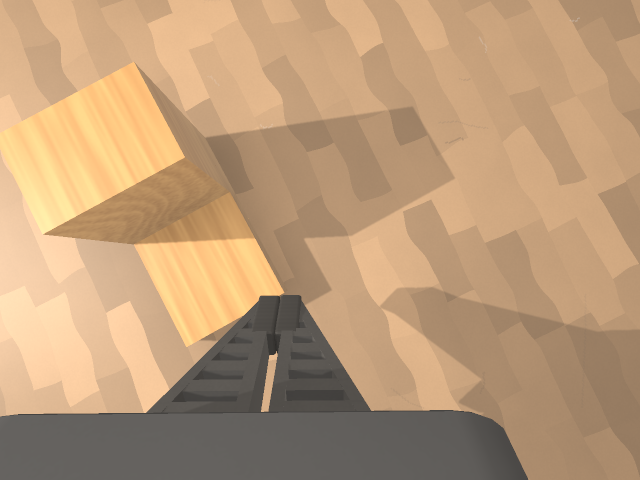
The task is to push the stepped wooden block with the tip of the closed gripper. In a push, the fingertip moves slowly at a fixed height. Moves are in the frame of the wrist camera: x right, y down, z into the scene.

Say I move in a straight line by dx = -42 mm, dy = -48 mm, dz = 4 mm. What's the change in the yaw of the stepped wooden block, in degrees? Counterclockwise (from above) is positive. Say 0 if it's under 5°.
18
